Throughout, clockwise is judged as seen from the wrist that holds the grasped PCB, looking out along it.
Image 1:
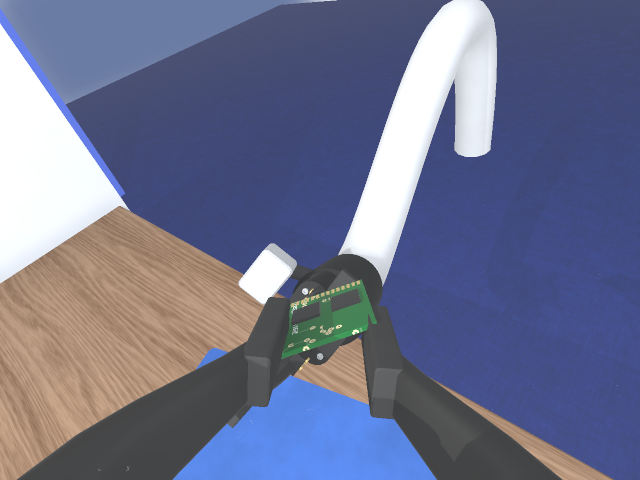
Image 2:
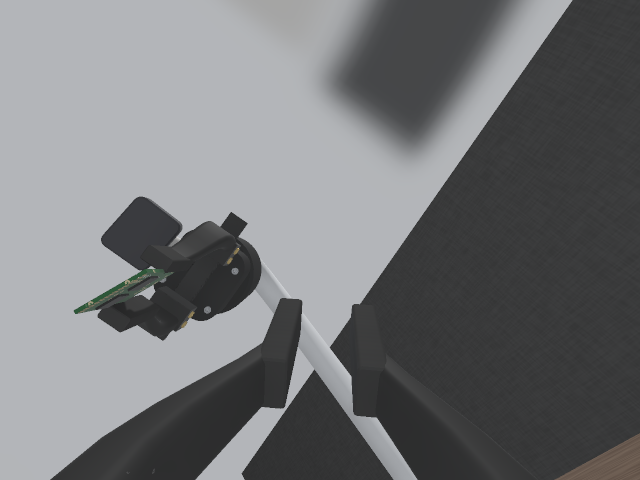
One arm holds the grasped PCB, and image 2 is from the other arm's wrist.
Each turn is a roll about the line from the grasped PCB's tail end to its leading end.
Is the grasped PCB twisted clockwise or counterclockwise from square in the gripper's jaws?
counterclockwise

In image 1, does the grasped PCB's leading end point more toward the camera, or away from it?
away
